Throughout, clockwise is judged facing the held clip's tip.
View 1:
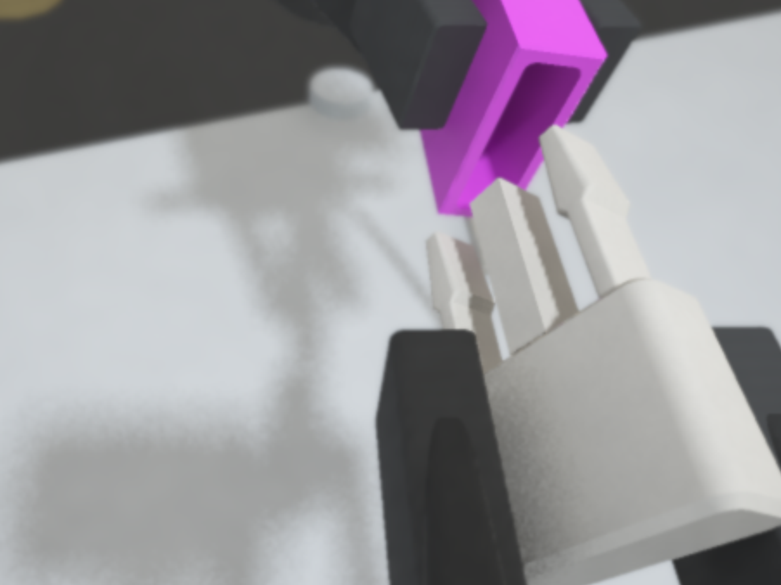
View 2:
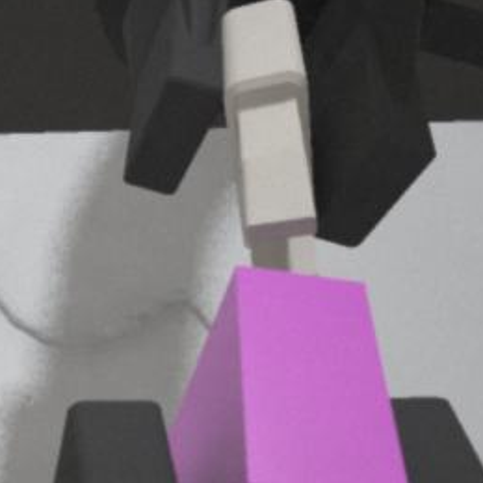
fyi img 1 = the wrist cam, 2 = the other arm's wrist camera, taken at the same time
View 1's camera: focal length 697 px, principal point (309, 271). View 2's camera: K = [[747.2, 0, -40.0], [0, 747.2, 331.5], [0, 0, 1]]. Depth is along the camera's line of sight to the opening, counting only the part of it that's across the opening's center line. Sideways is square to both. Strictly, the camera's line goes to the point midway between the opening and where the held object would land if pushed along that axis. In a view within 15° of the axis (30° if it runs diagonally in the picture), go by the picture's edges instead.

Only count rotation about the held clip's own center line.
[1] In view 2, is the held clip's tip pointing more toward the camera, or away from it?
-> Toward

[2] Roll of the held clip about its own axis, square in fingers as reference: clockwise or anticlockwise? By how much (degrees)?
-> 31° anticlockwise

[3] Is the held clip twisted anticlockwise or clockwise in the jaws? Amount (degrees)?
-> 31° anticlockwise
